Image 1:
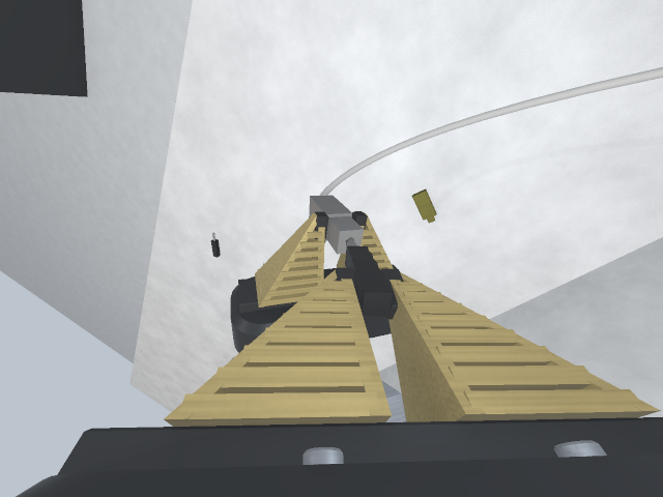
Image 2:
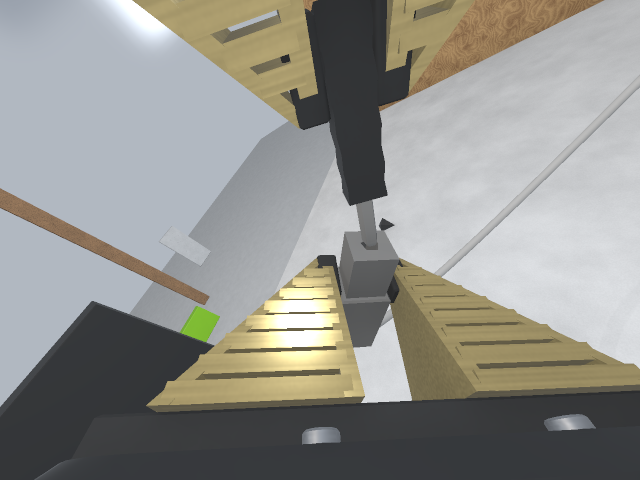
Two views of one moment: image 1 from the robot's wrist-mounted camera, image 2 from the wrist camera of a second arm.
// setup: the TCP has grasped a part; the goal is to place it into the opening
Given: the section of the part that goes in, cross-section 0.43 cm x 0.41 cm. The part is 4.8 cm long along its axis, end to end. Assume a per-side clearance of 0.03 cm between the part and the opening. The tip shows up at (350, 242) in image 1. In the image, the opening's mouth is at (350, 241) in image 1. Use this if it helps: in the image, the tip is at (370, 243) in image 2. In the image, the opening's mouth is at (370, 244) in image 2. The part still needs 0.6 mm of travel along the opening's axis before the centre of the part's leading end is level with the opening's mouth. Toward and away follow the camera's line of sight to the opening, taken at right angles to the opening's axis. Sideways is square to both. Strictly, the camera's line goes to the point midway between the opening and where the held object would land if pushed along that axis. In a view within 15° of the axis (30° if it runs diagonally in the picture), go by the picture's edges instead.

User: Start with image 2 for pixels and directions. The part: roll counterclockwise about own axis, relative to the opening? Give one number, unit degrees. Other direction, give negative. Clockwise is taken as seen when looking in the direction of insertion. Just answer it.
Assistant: 0

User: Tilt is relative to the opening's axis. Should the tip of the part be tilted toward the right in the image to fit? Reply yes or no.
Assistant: no

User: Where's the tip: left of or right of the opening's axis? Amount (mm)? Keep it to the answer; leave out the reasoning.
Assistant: right, 0.1 mm
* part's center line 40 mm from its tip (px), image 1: (369, 288)
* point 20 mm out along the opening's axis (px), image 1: (369, 265)
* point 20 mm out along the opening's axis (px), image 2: (387, 176)
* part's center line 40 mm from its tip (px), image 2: (344, 67)
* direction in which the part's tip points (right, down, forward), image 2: [0.26, 0.80, 0.54]
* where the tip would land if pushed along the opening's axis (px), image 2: (370, 245)
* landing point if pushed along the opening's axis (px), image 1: (350, 242)

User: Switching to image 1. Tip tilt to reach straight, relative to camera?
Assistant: 17° toward the camera.

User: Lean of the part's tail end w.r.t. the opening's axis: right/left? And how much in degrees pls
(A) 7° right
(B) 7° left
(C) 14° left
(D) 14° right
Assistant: B

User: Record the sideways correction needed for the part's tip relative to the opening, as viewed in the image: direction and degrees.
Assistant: Left, 7°
